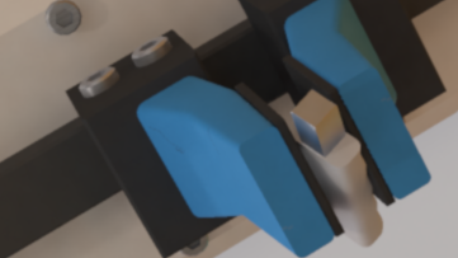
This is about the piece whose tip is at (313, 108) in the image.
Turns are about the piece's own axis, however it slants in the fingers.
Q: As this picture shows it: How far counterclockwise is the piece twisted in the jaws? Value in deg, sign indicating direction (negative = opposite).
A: 18.8
